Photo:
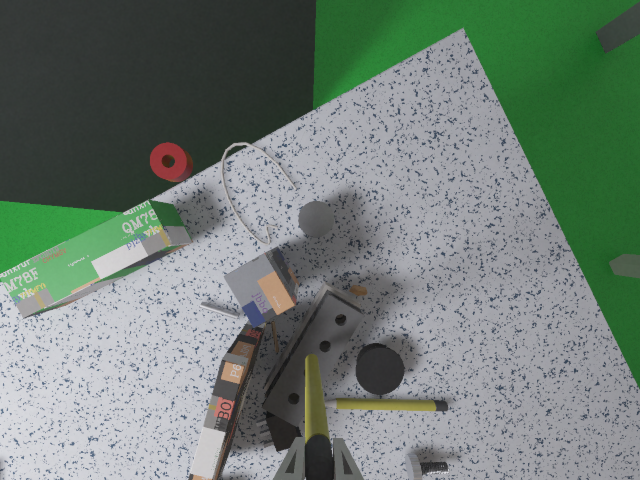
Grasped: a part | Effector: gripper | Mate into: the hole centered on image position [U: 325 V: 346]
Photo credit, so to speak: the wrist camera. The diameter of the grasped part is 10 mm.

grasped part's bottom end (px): (311, 353)
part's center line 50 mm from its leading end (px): (312, 375)
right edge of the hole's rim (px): (331, 345)
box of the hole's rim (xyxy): [319, 340, 331, 352]
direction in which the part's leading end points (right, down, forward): [-0.04, 0.14, 0.99]
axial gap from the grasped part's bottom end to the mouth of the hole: 2.8 mm
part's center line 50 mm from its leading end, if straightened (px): (311, 389)
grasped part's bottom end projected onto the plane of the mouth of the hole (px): (311, 351)
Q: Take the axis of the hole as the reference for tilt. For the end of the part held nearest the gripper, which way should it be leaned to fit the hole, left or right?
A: left
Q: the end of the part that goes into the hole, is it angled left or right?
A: left
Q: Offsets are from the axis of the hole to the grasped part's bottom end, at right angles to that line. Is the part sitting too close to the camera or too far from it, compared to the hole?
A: Too far
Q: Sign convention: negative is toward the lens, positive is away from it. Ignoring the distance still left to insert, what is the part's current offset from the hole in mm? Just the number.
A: 3.4
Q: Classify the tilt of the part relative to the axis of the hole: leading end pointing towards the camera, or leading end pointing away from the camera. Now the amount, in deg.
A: away, 11°
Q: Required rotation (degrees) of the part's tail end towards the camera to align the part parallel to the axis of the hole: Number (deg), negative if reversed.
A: -11
